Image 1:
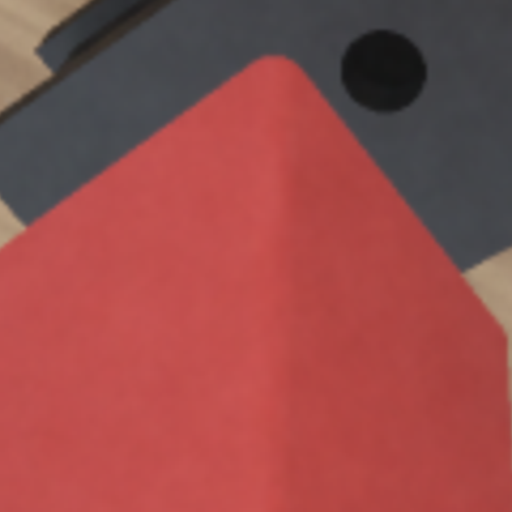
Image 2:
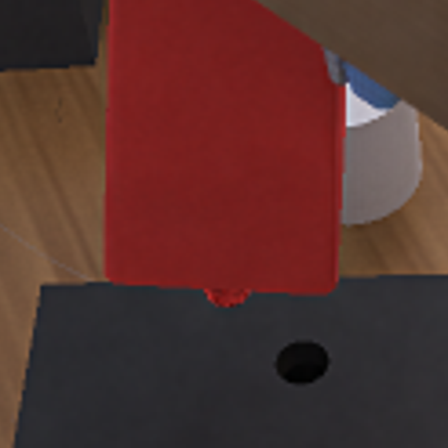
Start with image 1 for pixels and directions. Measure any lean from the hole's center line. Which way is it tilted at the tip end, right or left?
left
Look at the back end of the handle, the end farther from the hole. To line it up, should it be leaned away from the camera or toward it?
Away
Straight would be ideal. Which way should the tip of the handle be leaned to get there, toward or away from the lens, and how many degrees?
Toward the lens, 3°
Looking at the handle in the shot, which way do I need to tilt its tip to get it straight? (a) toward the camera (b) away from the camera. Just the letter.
a
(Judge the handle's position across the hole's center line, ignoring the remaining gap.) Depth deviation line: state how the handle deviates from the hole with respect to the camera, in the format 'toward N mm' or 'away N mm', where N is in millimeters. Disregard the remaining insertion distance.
away 5.2 mm
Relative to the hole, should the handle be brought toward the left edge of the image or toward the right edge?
It should be brought toward the right edge.
